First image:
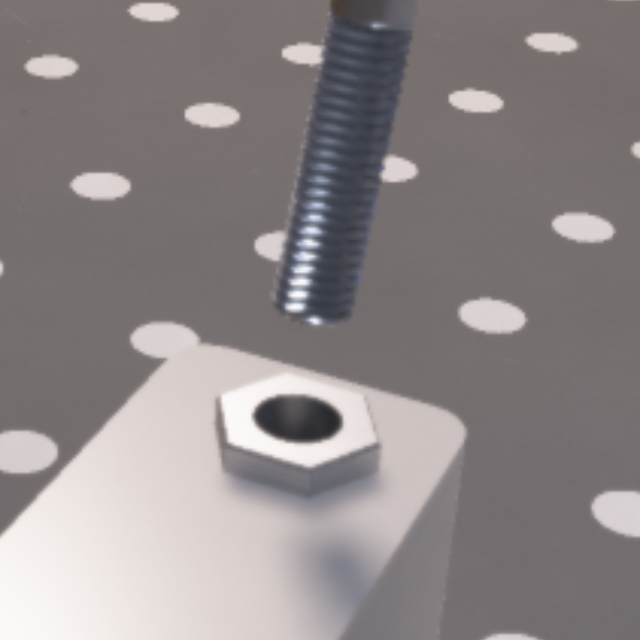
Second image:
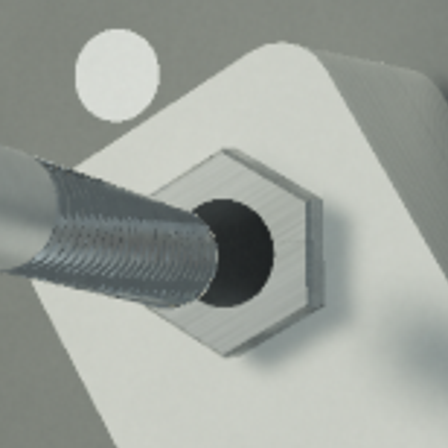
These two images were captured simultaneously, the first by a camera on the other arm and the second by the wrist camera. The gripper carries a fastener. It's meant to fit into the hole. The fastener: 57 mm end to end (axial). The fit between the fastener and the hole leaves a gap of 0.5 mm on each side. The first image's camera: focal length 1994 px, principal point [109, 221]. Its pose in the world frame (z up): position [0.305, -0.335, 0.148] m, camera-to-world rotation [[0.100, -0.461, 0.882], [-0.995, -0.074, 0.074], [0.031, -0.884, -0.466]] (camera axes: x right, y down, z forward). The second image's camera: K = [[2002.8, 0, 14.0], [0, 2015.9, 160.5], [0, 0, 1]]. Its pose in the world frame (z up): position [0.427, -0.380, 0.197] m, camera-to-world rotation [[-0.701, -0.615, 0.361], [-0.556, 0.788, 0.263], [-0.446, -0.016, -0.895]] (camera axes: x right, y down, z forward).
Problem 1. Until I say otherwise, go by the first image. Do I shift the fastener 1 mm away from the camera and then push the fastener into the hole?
Not yet. Tilt the fastener's rear end 6.0° left and 4.7° toward the camera, pivoting on its tip. Then make that move, and push it straight in.
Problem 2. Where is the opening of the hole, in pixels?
[297, 418]
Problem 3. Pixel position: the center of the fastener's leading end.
[311, 308]
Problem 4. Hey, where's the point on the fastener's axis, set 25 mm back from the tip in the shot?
[363, 61]
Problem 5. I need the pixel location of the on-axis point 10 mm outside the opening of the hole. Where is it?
[305, 330]
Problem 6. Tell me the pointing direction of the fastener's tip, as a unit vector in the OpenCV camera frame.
[-0.14, 0.90, 0.40]
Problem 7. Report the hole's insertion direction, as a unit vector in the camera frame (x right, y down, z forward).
[-0.03, 0.88, 0.47]
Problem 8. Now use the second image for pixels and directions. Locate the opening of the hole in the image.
[222, 253]
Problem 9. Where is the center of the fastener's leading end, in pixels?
[171, 258]
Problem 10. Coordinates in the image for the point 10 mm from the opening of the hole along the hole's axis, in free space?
[177, 256]
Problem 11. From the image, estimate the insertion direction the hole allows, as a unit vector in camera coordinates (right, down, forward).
[0.45, 0.02, 0.89]
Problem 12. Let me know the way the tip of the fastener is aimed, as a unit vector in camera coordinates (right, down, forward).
[0.44, 0.15, 0.89]
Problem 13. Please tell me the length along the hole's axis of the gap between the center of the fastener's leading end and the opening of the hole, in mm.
13 mm
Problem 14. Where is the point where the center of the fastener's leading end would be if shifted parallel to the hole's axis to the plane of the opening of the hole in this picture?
[230, 254]
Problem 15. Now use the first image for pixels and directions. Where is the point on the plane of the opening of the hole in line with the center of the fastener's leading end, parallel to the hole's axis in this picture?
[301, 421]
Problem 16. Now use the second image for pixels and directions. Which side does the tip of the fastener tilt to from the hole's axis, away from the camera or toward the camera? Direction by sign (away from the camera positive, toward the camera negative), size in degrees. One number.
1.0
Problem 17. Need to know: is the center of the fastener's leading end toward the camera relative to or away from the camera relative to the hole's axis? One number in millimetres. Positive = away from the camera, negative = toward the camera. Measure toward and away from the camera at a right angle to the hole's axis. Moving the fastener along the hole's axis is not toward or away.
-1
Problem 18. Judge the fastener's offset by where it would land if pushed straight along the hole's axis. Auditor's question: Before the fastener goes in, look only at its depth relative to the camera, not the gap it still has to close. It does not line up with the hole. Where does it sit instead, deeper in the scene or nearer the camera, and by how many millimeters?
Nearer the camera, 1 mm
